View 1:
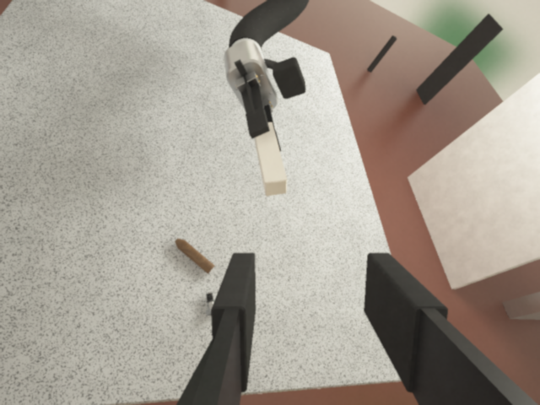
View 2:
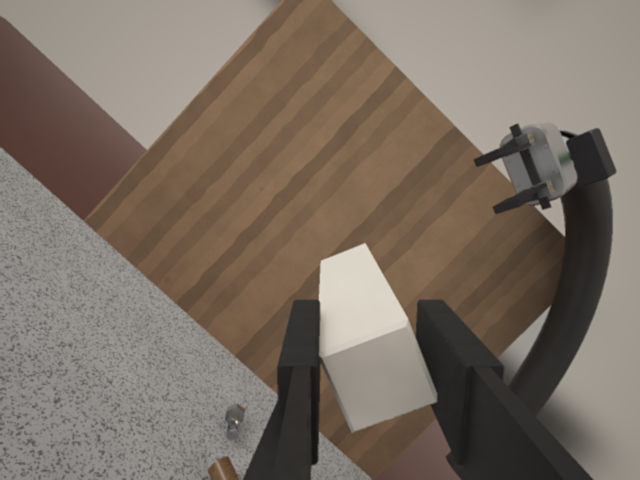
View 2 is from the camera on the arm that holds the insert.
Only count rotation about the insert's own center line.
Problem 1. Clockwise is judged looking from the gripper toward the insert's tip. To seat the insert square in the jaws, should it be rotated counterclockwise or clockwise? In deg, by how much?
Clockwise, 22 degrees
